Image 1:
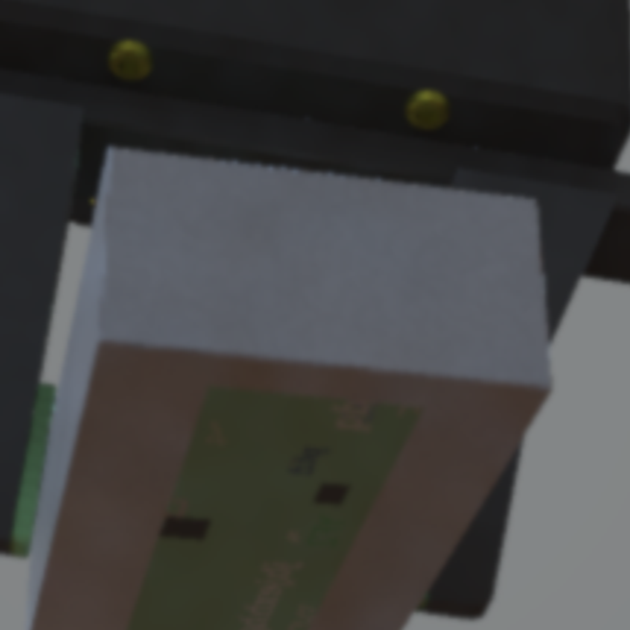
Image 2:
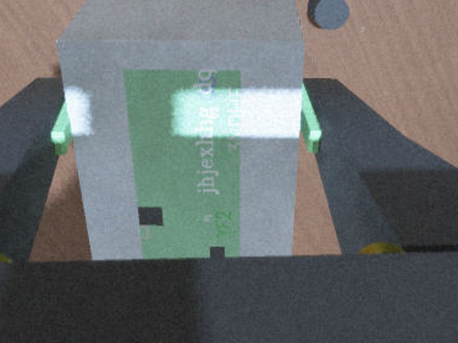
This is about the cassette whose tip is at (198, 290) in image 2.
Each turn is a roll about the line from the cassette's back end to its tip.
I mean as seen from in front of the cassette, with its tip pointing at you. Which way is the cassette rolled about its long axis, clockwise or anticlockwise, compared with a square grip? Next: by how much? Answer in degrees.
Anticlockwise, 5°
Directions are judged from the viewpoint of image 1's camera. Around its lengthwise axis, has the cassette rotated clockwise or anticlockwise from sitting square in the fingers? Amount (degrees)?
Anticlockwise, 5°
